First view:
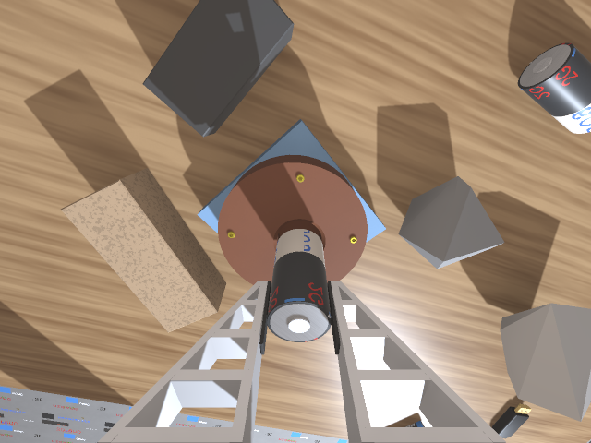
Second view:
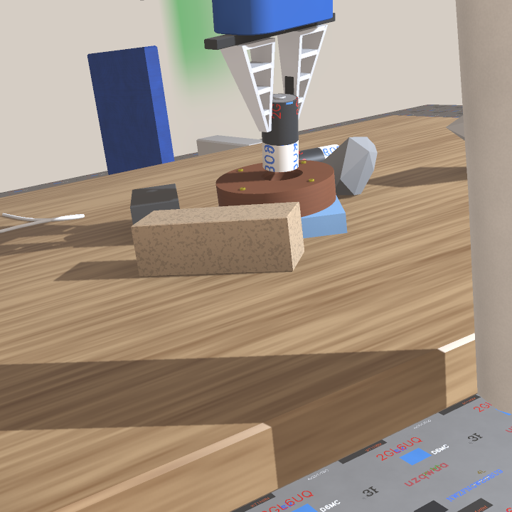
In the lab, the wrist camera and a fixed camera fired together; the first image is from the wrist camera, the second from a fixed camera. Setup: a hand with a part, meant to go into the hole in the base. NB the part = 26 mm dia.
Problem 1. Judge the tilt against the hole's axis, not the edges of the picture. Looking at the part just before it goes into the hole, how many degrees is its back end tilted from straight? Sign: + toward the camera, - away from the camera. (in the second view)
+5°

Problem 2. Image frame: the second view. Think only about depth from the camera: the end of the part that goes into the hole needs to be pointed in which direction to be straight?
Toward the camera

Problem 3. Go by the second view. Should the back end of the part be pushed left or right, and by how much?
Left, 5°

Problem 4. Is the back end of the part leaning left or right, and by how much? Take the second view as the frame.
Right, 5°

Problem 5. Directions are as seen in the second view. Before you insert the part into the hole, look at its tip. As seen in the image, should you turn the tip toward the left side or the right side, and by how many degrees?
The right side, 5 degrees
